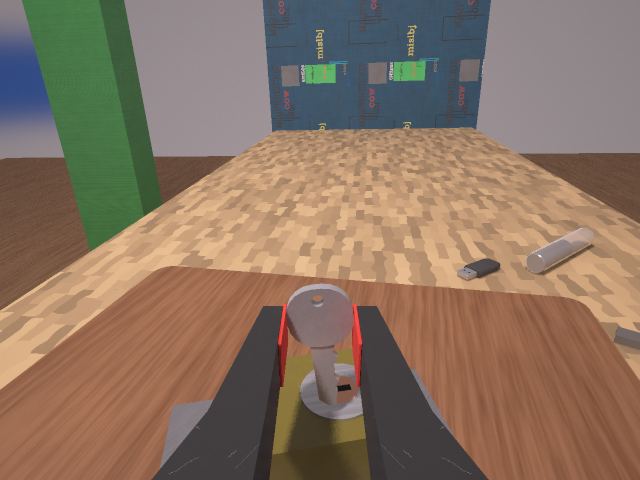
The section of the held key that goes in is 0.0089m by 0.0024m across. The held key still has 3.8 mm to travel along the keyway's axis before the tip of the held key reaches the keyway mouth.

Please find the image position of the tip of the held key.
(332, 402)
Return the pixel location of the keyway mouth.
(338, 388)
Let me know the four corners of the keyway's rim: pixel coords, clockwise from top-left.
(325, 387), (349, 384), (351, 389), (326, 393)
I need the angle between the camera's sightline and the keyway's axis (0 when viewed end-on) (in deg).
47.2
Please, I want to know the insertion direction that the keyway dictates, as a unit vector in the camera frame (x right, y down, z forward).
[0.03, 0.92, 0.39]
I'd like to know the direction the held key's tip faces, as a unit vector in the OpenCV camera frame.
[0.12, 0.93, 0.36]
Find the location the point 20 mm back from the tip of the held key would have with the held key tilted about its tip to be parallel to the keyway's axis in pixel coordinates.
(331, 356)
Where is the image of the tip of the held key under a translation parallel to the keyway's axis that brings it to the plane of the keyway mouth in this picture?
(332, 410)
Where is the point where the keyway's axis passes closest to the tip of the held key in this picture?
(338, 380)
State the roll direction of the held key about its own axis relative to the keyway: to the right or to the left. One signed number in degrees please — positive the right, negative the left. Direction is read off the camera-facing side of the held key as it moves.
-10.1
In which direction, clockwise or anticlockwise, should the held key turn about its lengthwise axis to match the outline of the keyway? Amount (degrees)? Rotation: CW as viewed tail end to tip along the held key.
10.1 degrees anticlockwise
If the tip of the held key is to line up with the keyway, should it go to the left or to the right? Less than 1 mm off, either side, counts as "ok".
right
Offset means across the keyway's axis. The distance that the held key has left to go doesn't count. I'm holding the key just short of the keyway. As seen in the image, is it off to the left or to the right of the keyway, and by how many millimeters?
To the left, 2.2 mm
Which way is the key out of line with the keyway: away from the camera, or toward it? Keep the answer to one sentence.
It is out of line toward the camera.
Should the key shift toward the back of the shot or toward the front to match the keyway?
Toward the back
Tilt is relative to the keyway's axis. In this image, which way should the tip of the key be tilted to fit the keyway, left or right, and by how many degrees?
Left, 5.5 degrees
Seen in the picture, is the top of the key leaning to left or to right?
left
